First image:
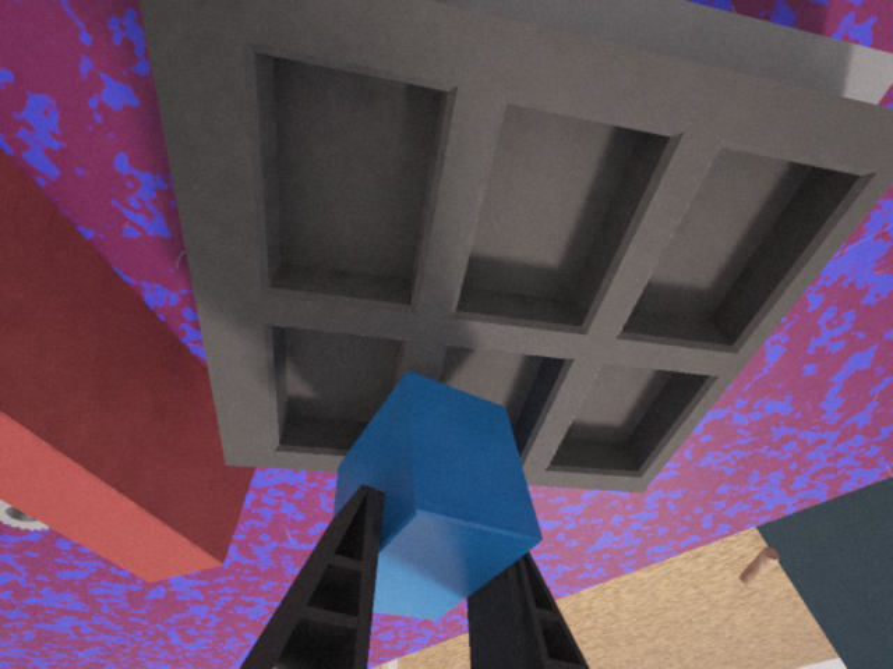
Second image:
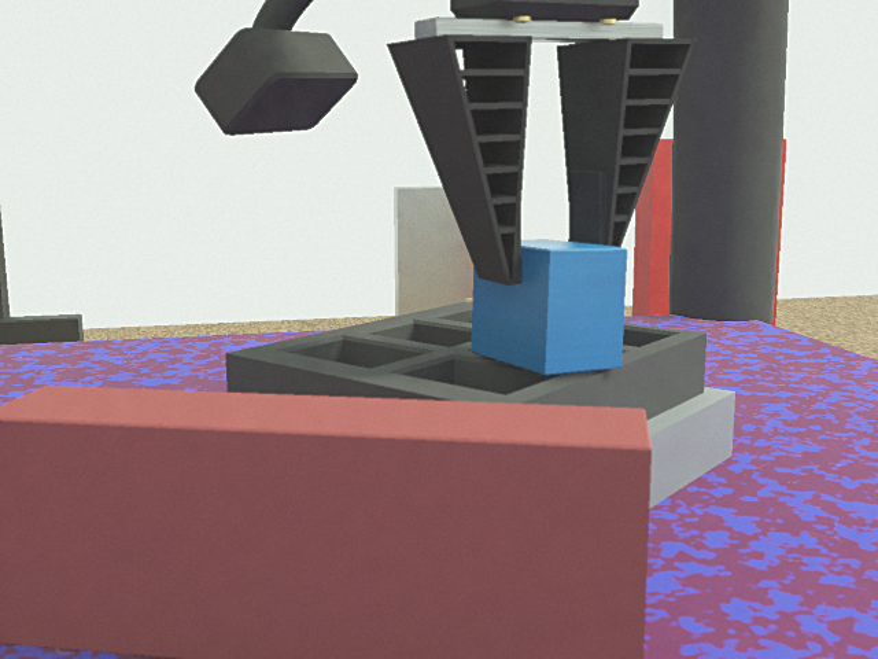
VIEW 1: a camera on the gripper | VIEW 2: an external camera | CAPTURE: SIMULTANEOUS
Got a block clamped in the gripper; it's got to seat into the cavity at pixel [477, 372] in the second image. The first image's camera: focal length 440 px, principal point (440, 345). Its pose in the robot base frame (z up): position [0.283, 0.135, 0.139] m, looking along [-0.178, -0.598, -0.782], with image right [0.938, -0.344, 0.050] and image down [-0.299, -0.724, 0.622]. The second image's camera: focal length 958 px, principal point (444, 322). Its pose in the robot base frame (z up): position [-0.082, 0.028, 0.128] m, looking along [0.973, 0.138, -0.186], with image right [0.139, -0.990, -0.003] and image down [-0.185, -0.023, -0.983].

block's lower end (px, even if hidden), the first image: (418, 436)
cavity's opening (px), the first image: (335, 401)
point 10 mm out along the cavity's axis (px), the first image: (330, 428)
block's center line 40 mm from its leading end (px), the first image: (428, 573)
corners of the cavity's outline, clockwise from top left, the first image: (270, 328), (405, 344), (386, 456), (278, 448)
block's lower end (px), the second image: (543, 360)
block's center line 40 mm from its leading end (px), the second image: (548, 245)
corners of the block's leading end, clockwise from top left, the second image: (473, 352), (542, 347), (618, 368), (545, 375)
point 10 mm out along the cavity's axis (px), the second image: (477, 343)
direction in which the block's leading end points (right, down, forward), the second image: [-0.03, 0.99, 0.15]
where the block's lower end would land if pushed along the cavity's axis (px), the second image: (543, 363)
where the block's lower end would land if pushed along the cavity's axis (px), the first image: (418, 433)
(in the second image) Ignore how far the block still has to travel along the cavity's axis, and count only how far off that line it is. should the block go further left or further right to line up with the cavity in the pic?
further left
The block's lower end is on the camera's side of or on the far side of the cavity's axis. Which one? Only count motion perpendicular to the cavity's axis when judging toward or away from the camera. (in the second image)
far side
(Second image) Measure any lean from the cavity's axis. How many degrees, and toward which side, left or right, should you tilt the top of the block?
2 degrees, left
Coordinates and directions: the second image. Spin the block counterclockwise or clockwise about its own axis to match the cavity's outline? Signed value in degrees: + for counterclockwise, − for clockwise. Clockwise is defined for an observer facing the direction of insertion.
21
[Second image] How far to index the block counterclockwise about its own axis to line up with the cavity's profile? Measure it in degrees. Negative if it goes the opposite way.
21
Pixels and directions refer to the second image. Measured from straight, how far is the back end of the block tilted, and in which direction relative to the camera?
2°, away from the camera
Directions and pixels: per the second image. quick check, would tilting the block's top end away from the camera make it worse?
yes
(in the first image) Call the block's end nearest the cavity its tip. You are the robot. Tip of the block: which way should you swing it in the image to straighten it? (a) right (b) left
a
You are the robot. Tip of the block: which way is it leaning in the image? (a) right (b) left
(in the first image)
b
